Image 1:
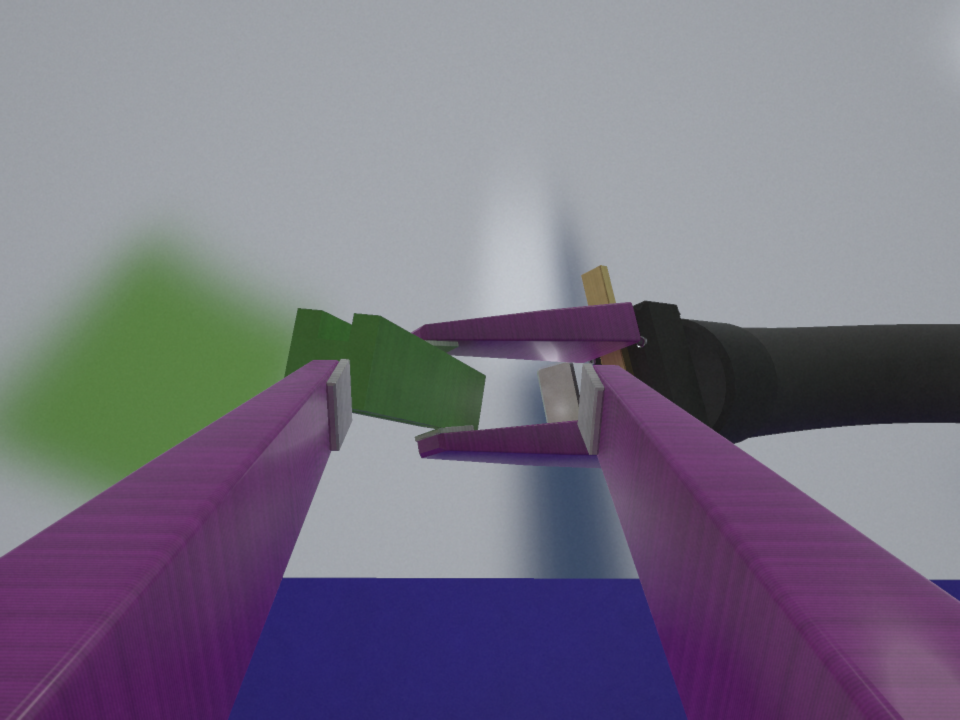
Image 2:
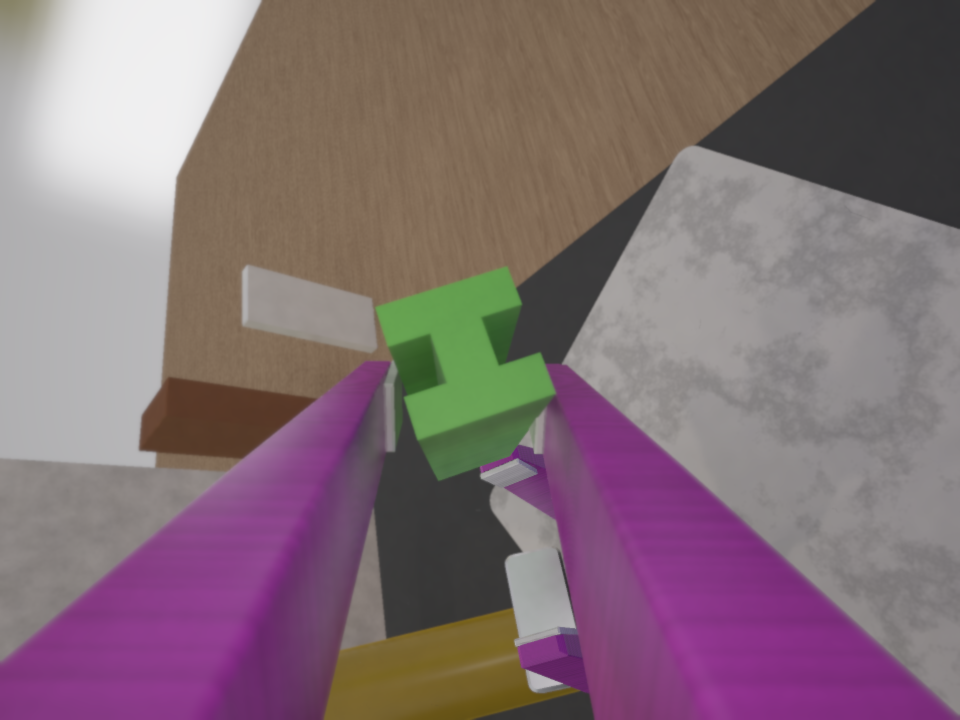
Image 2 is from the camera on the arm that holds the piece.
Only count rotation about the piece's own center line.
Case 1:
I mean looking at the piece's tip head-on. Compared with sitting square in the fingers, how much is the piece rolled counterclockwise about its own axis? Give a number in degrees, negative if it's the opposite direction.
-19.7

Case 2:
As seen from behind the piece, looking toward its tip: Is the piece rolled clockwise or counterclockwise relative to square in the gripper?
Counterclockwise

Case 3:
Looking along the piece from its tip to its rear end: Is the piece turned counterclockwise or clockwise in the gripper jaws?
Clockwise

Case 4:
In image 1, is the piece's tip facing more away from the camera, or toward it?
Toward

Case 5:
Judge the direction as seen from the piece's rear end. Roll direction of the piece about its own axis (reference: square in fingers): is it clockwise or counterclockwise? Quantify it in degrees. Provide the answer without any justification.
Counterclockwise, 19.7°
